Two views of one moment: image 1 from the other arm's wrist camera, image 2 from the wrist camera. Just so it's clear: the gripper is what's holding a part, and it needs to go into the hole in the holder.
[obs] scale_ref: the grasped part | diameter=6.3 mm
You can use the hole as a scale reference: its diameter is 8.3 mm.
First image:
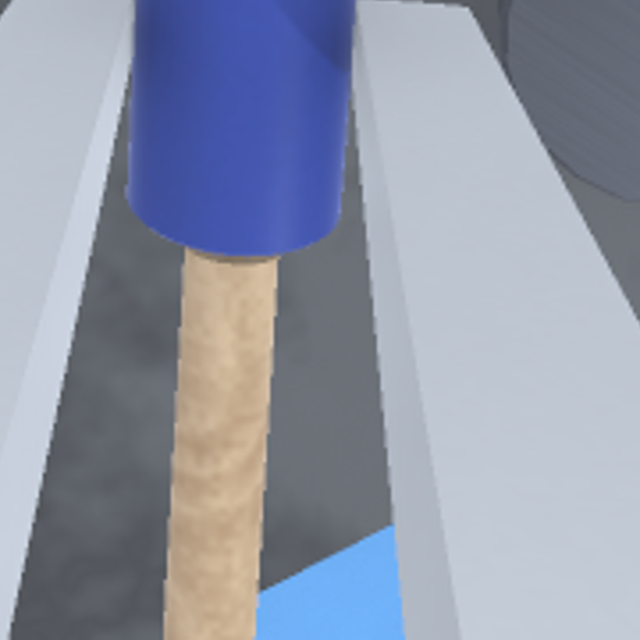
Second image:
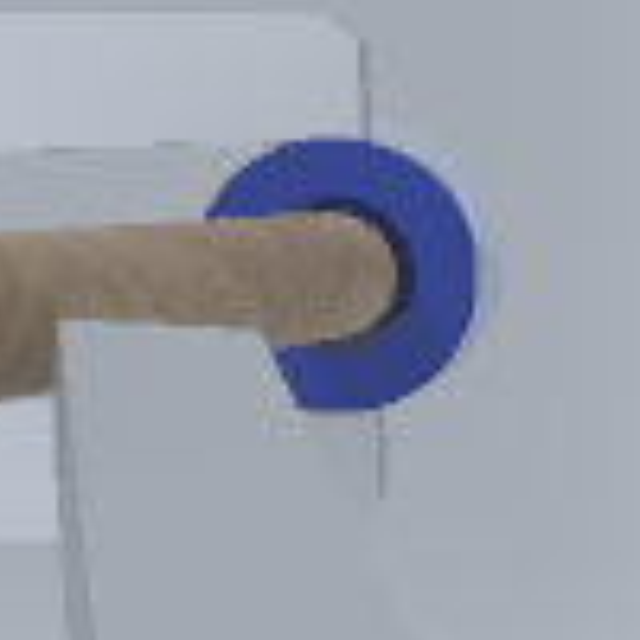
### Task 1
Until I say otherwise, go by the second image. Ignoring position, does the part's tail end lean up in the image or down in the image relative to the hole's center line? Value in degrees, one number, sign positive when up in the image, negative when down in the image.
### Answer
0

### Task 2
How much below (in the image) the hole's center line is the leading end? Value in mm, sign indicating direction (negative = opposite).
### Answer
-0.1

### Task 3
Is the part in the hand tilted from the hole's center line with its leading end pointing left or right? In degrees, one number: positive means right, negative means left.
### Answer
+11

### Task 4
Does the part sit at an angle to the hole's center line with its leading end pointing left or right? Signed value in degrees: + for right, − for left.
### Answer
+11

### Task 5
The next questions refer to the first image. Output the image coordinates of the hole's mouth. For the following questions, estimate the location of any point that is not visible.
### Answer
(232, 204)

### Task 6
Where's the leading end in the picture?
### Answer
(231, 248)

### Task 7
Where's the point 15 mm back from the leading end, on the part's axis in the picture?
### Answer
(219, 461)

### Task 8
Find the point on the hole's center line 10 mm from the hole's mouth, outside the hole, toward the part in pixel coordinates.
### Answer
(224, 335)

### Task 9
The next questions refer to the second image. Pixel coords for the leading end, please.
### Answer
(332, 274)

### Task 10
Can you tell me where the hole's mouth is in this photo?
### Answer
(332, 275)

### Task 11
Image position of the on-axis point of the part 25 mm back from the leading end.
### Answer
(195, 291)

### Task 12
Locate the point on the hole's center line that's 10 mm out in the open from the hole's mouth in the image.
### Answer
(324, 280)

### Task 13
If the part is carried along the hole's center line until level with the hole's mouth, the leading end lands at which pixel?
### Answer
(334, 272)

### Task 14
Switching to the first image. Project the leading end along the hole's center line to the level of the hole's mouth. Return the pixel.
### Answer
(234, 204)
